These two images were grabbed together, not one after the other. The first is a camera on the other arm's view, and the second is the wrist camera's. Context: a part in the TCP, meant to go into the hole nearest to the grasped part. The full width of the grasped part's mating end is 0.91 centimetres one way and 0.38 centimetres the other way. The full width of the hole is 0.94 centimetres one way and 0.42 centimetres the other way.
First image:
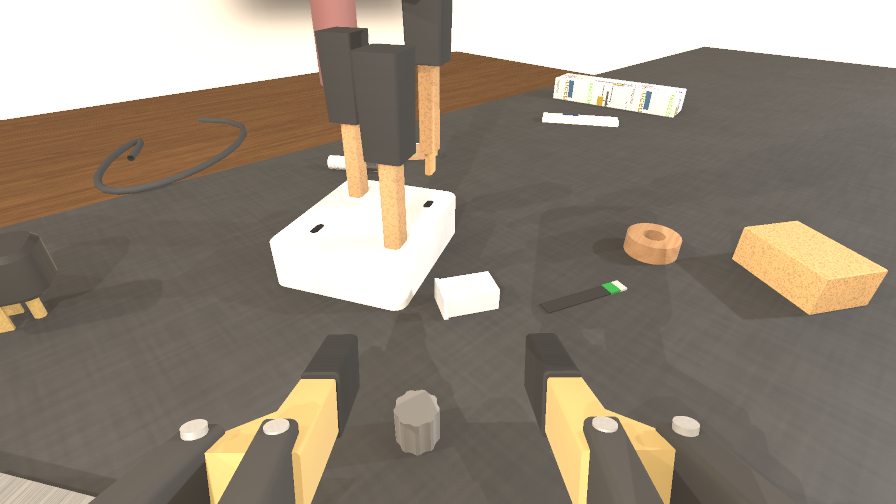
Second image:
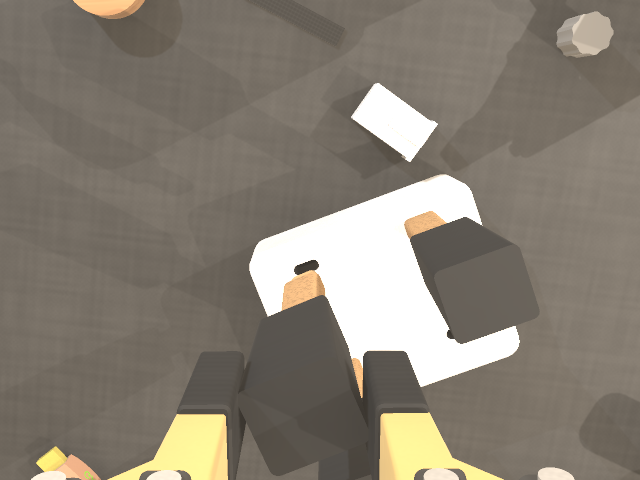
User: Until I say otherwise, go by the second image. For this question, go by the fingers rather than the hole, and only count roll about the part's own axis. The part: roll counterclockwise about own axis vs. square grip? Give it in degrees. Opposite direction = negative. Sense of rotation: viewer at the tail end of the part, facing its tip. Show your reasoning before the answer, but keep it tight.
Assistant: Across its tip, its midline runs from (292, 283) to (316, 273)
Square in the fingers, that would run from (291, 278) to (317, 278)
So it's rolled about 23° counterclockwise
Answer: 23
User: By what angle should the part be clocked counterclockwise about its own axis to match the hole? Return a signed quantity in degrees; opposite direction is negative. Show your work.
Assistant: Across its tip, its midline runs from (292, 283) to (316, 273)
Matched to the hole, that would run from (292, 282) to (316, 274)
So it's rolled about 2° counterclockwise
Answer: -2
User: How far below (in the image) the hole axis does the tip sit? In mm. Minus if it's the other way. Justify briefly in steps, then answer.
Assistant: Tip at (304, 278), hole at (306, 267)
Gap along the axis ≈ 18.7 mm
Pushed straight in, it lands at (304, 264)
Its miss has a component of 3.0 px toward the top of the picture
Scale that way ≈ 2.68 px/mm
Offset = 3.0 / 2.68 = 1.1 mm
Answer: -1.1
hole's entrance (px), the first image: (428, 203)
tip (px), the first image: (430, 172)
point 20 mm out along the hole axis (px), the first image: (427, 169)
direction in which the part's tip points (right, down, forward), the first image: [-0.01, 0.85, 0.53]
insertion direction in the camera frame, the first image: [-0.01, 0.85, 0.53]
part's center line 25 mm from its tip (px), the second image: (304, 300)
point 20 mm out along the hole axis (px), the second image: (306, 282)
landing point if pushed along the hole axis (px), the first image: (430, 204)
